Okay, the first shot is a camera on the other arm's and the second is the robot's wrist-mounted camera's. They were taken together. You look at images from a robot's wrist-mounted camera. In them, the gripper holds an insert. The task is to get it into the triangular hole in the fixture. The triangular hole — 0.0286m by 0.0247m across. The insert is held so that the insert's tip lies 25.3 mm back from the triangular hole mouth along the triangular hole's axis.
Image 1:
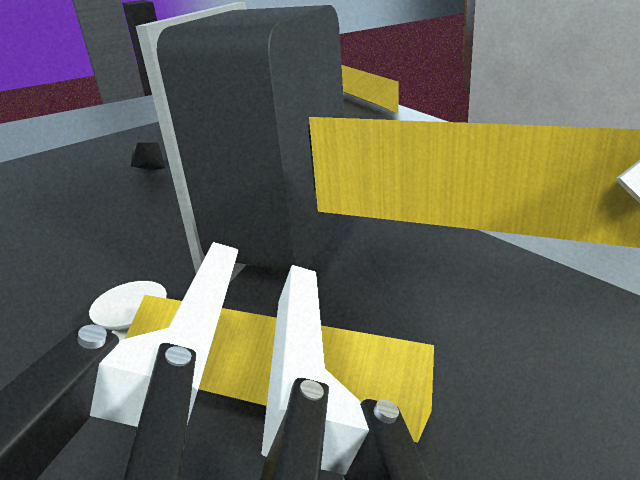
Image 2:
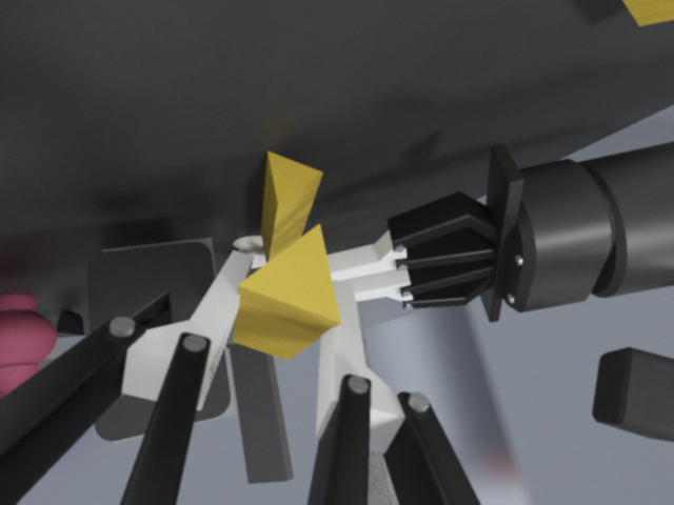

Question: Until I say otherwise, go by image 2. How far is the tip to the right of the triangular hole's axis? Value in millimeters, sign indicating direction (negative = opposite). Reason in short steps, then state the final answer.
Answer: Tip at x=266, y=335, triangular hole at x=154, y=320
Gap along the axis ≈ 25.3 mm
Pushed straight in, it lands at x=262, y=342
Its miss has a component of 110.1 px to the right
Scale that way ≈ 1.94 px/mm
Offset = 110.1 / 1.94 = 56.8 mm
Answer: +56.8

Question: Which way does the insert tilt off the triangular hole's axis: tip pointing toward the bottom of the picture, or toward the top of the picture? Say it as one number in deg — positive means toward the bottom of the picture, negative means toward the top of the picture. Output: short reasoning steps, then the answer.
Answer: Tip at x=266, y=335
50 mm back along its center line: x=277, y=316
If it were straight, that would be at x=277, y=316
The difference has a component of 0.0 px toward the top of the picture
At about 2.58 px/mm, that's 0.0 / 2.58 = 0.0 mm
Its rear end leans asin(0.0 / 50) = 0° that way
Answer: 0

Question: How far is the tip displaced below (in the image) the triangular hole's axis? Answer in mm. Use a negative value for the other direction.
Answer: +9.6
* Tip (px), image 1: x=324, y=156
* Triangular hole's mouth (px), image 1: x=320, y=155
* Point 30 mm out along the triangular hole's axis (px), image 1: x=391, y=160
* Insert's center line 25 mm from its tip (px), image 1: x=409, y=161
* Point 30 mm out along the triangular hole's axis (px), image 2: x=144, y=308
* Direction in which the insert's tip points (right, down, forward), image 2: [-0.24, 0.33, 0.92]
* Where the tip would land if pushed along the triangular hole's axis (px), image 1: x=249, y=150

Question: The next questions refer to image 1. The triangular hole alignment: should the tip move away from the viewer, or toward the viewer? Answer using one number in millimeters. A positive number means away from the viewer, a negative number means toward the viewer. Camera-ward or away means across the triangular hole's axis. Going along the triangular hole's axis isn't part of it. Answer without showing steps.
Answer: +57.7

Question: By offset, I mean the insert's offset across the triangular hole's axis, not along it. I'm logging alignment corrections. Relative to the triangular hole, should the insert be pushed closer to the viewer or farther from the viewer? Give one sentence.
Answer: It should be pushed farther from the viewer.
